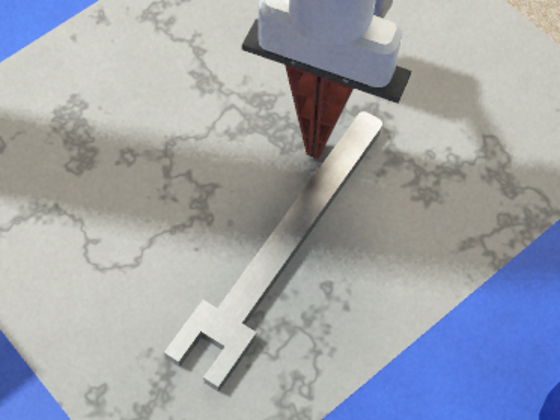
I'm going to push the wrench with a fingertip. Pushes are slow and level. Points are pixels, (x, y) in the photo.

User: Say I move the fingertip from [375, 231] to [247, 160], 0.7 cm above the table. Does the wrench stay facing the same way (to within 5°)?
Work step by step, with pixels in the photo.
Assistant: In the photo, it goes mostly left.
The center of mass is at [278, 250].
The push's line passes above the center of mass.
Pushing left, above the center of mass, turns it counterclockwise.
Answer: No
